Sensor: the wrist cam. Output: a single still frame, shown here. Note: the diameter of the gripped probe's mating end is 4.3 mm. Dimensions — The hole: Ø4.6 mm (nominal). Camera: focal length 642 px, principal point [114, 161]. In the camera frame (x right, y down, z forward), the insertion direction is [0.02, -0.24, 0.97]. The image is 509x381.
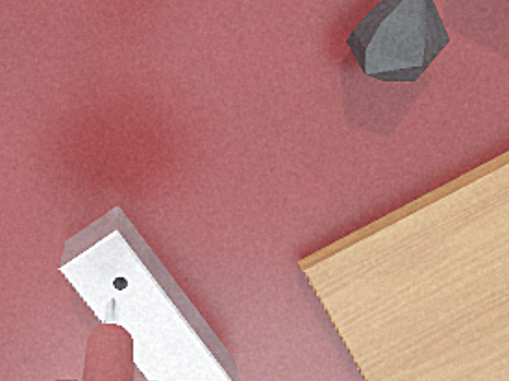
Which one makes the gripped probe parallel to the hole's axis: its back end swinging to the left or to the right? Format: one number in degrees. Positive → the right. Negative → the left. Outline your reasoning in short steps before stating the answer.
Tip at [113, 297]
30 mm back along its center line: [110, 350]
If it were straight, that would be at [110, 351]
The difference has a component of 0.4 px to the left
At about 3.95 px/mm, that's 0.4 / 3.95 = 0.1 mm
Its back end leans asin(0.1 / 30) = 0° that way
=> 0

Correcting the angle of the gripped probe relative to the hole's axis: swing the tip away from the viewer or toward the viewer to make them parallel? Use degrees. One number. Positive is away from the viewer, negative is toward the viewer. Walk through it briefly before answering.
Tip at [113, 297]
30 mm back along its center line: [110, 350]
If it were straight, that would be at [110, 351]
The difference has a component of 0.2 px toward the viewer
At about 3.54 px/mm, that's 0.2 / 3.54 = 0.1 mm
Its back end leans asin(0.1 / 30) = 0° that way
=> 0

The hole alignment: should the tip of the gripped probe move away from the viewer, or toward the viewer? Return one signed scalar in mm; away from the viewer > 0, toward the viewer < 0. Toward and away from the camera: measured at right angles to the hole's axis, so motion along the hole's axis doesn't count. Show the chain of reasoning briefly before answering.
Tip at [113, 297], hole at [120, 283]
Gap along the axis ≈ 2.9 mm
Pushed straight in, it lands at [113, 293]
Its miss has a component of 10.3 px away from the viewer
Scale that way ≈ 3.04 px/mm
Offset = 10.3 / 3.04 = 3.4 mm
=> -3.4

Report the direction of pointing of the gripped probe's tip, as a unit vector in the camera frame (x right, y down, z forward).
[0.02, -0.24, 0.97]

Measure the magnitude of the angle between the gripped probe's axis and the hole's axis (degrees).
0°
